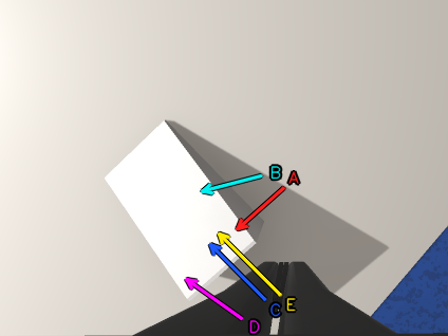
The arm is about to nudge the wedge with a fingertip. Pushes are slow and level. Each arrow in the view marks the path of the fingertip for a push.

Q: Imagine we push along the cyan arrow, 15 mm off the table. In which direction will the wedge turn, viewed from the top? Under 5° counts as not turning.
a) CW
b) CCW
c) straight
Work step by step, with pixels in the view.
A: The push goes from [260, 175] to [202, 191].
In the view, it goes mostly left.
The center of mass is at [195, 219].
The push's line passes above the center of mass.
Pushing left, above the center of mass, turns it counterclockwise.
Answer: b
